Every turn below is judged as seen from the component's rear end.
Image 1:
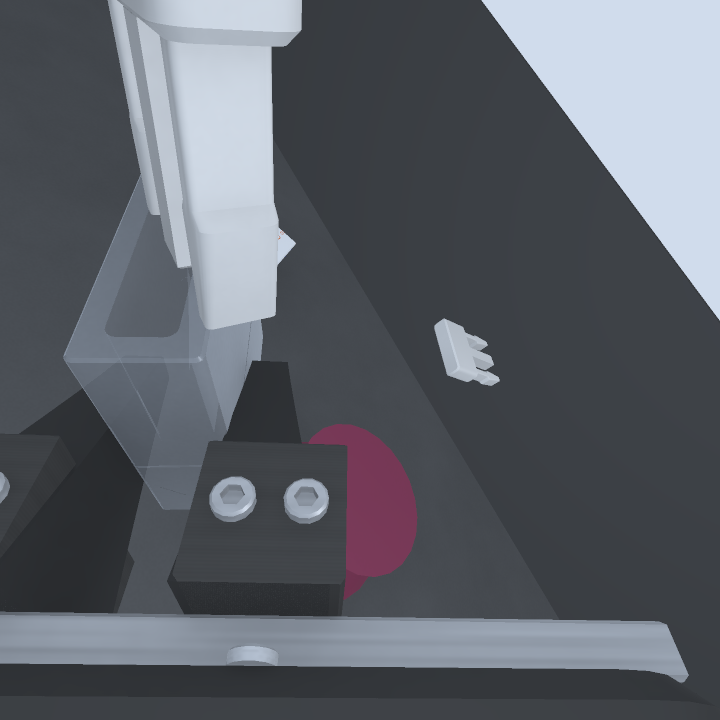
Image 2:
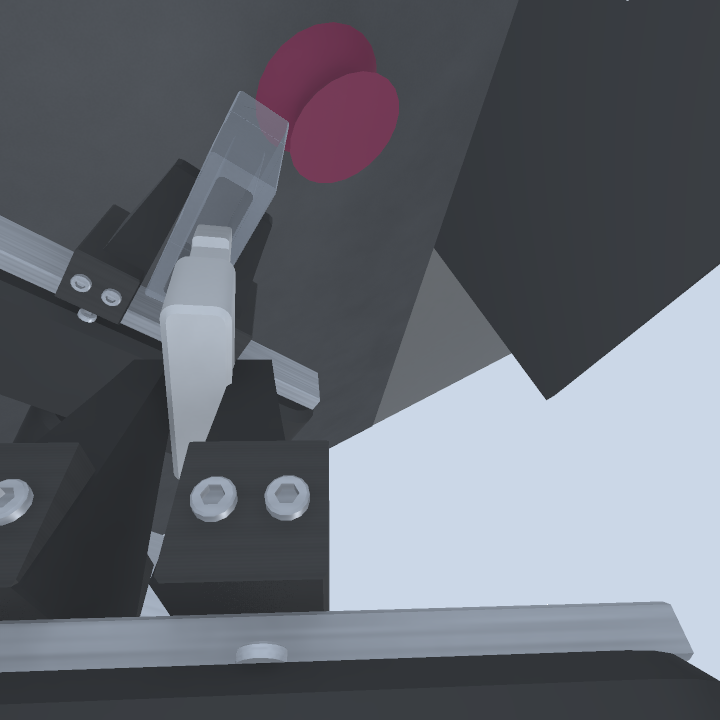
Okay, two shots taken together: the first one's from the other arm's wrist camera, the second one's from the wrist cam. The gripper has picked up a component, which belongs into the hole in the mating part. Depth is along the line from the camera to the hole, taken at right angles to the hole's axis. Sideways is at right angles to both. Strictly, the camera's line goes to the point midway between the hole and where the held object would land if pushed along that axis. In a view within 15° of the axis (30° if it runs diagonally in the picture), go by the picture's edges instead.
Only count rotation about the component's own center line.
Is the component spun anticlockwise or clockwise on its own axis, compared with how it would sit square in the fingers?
clockwise
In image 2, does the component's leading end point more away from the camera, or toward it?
away
